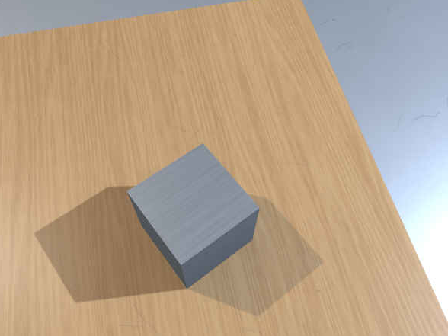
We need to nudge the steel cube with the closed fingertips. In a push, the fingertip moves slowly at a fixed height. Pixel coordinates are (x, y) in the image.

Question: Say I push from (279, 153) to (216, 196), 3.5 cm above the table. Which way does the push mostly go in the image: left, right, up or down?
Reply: left

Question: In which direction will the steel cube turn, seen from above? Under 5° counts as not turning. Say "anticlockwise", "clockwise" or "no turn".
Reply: no turn
